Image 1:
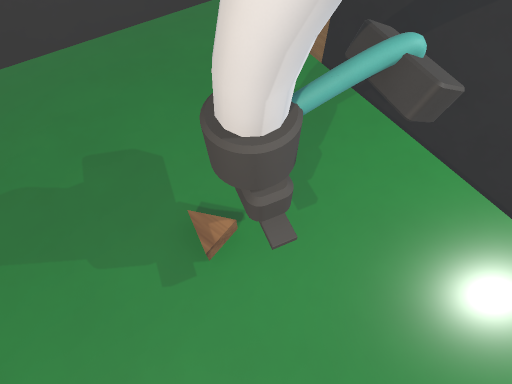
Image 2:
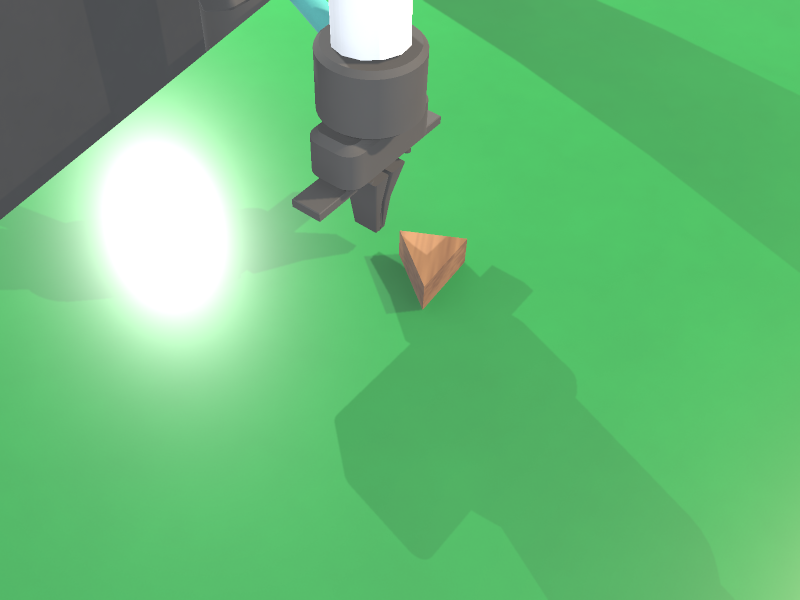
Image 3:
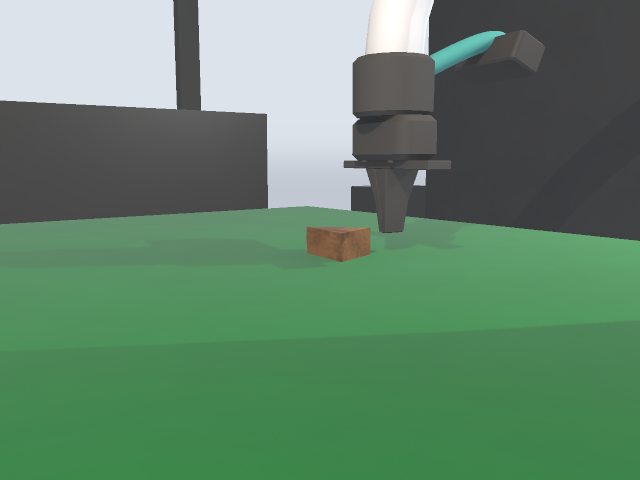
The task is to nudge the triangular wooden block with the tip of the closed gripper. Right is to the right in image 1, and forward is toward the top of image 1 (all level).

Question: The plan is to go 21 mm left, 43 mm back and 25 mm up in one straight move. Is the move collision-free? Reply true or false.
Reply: true
